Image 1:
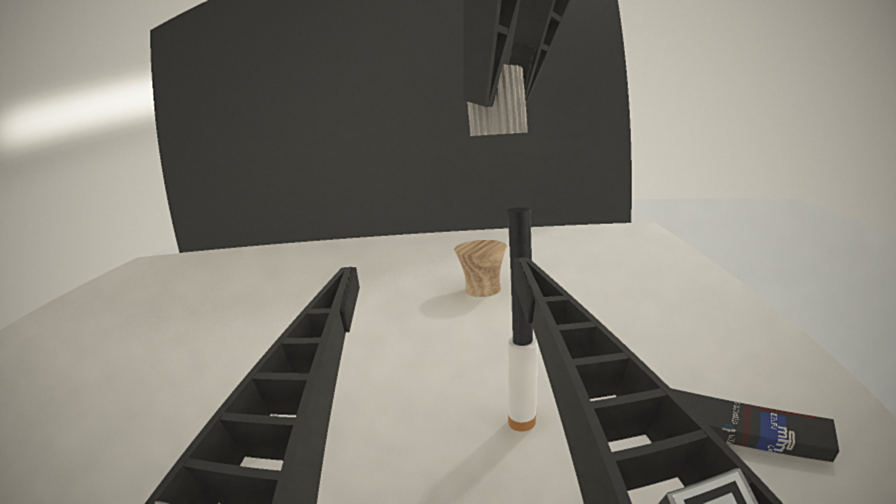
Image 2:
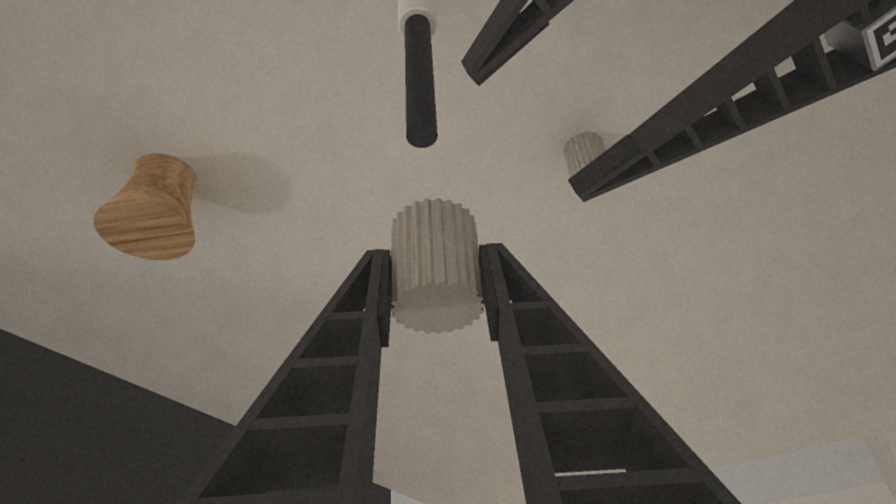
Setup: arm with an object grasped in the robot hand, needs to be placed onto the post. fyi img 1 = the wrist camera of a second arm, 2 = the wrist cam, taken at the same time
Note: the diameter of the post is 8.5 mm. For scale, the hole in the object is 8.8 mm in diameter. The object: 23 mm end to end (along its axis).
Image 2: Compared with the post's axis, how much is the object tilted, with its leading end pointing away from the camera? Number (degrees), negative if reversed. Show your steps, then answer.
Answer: Leading end at (433, 227)
20 mm back along its center line: (437, 296)
If it were straight, that would be at (437, 296)
The difference has a component of 0.0 px toward the camera
At about 2.58 px/mm, that's 0.0 / 2.58 = 0.0 mm
Its back end leans asin(0.0 / 20) = 0° that way
Answer: 0

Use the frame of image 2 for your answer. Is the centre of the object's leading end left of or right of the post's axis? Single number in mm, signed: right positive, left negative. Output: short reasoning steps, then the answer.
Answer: Leading end at (433, 227), post at (421, 135)
Gap along the axis ≈ 27.9 mm
Pushed straight on, it lands at (429, 149)
Its miss has a component of 7.1 px right
Scale that way ≈ 3.73 px/mm
Offset = 7.1 / 3.73 = 1.9 mm
Answer: 1.9

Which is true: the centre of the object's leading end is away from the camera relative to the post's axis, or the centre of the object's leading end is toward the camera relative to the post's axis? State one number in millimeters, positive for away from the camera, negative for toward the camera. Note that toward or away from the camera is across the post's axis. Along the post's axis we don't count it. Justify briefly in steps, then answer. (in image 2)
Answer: Image 2: leading end at (433, 227), post at (421, 135)
Image 1: leading end at (499, 133), post at (518, 209)
Let g be the gap along the axis, d the offset away from image 2's camera, and s the offset to the right in image 2
s ≈ 1.9 mm
In image 2 it looks 21.7 mm out along the axis: 0.64 g + 0.77 d - 0.01 s = 21.7
In image 1 it looks 27.5 mm out along the axis: 0.98 g + 0.09 d - 0.18 s = 27.5
Solving: g = 28.0 mm, d = 5.0 mm
Answer: 5.0
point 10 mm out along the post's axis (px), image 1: (517, 182)
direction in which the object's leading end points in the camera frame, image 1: [0.09, 0.94, 0.31]
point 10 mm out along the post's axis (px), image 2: (422, 161)
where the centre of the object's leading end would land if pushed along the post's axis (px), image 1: (504, 210)
